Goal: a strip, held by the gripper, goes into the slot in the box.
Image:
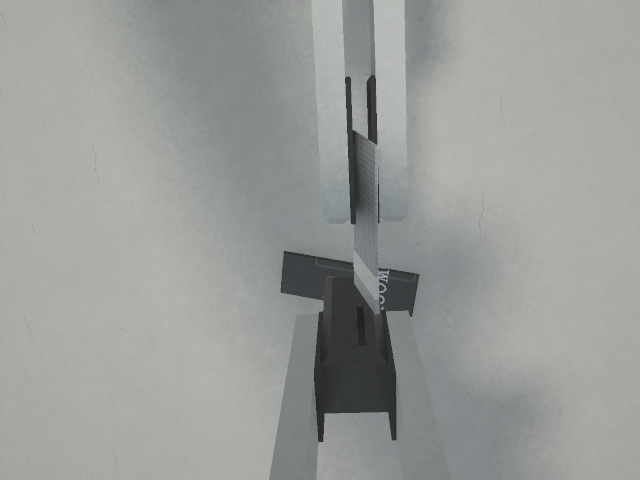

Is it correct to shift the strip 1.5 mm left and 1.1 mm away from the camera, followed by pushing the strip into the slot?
Not yet. Turn the strip 16° clockwise, as seen from its back end. Then make that move, and guide it straight in.

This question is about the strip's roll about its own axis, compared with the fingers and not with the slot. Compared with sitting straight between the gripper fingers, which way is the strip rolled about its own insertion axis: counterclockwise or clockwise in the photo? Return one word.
counterclockwise

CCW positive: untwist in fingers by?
-16°
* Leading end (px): [366, 297]
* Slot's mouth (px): [361, 324]
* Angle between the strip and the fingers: 11°
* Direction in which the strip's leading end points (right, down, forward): [0.05, 0.92, 0.40]
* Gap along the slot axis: 8.7 mm
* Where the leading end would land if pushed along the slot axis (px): [366, 326]
